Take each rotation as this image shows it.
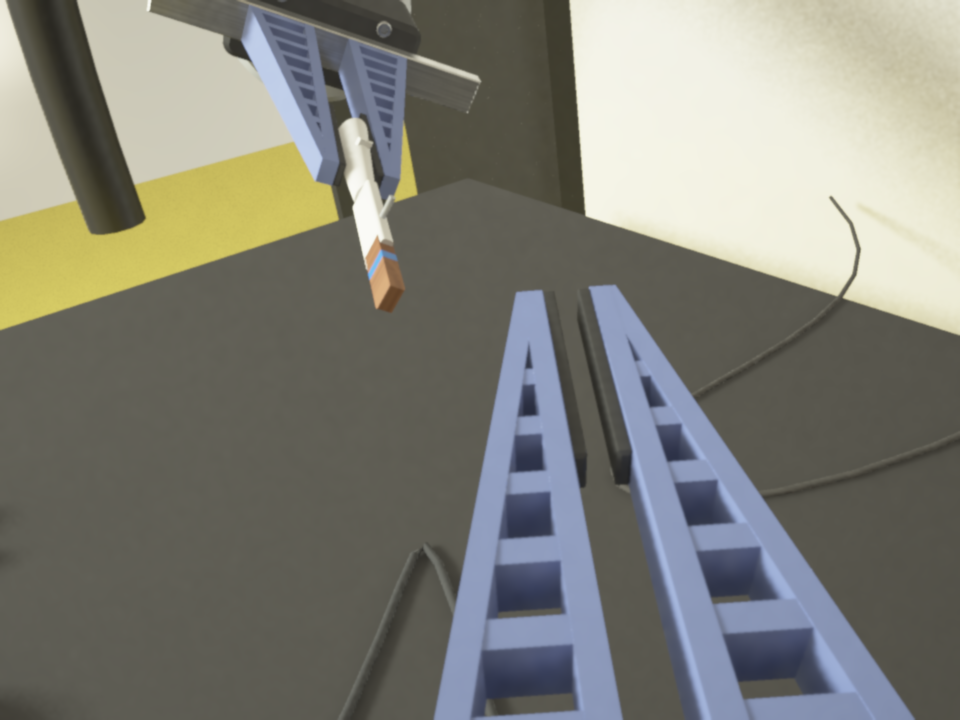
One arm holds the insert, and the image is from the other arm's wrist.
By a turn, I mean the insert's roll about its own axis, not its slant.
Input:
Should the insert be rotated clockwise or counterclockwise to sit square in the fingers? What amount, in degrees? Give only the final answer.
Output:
counterclockwise, 7°
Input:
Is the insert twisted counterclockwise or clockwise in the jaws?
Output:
clockwise
